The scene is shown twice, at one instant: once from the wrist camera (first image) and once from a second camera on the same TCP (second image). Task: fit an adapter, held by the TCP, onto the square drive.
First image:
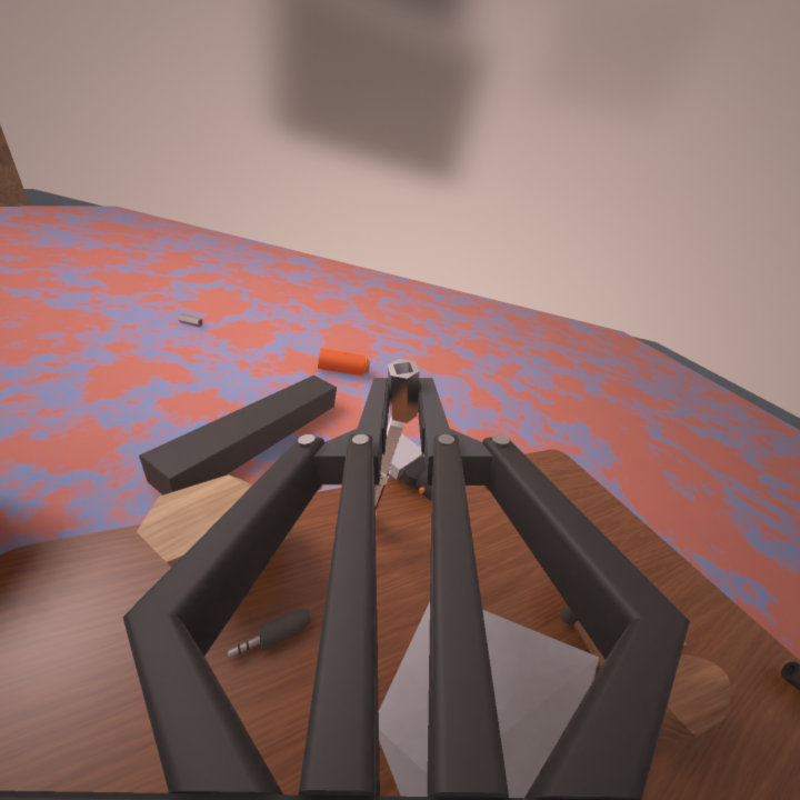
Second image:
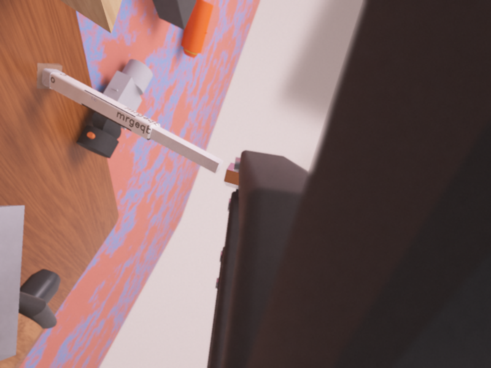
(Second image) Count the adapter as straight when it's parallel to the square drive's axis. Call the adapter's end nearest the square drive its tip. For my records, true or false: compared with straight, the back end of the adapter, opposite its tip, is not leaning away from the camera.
True

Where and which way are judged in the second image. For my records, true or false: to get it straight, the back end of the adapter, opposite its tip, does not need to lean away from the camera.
False

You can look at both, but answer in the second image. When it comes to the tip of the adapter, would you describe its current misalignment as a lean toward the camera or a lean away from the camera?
Away

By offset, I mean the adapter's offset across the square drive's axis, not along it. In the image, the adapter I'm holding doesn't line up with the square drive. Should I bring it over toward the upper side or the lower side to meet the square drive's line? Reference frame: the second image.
upper

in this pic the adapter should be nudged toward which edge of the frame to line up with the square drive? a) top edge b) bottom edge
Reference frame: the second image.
a

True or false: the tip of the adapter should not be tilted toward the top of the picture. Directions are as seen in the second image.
False
